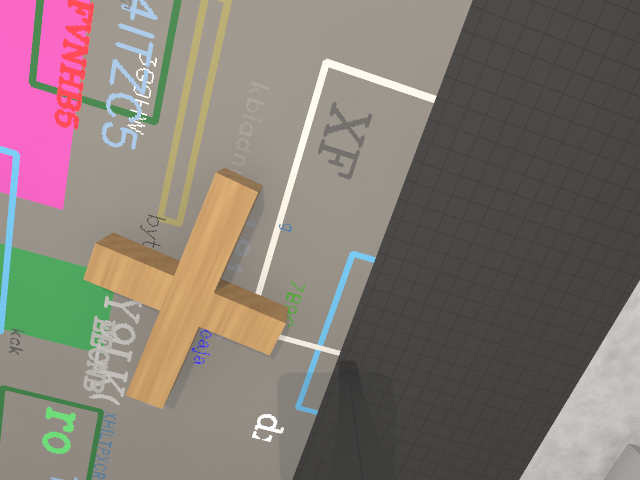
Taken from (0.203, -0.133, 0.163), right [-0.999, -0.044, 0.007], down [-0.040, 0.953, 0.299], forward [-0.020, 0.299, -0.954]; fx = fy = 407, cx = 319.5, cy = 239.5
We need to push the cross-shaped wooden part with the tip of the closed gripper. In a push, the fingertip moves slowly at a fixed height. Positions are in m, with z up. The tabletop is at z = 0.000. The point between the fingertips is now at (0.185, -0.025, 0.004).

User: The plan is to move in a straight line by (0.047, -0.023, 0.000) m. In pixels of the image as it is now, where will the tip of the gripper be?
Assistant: (242, 316)

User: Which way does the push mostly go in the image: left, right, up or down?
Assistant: left

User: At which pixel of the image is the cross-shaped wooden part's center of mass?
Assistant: (191, 294)

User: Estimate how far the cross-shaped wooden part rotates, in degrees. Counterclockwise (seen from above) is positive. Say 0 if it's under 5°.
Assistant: 0

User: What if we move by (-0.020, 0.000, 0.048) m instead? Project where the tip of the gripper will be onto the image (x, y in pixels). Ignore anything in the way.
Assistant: (414, 449)

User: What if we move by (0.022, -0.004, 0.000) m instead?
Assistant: (299, 354)

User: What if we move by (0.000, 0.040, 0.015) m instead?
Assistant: (343, 462)
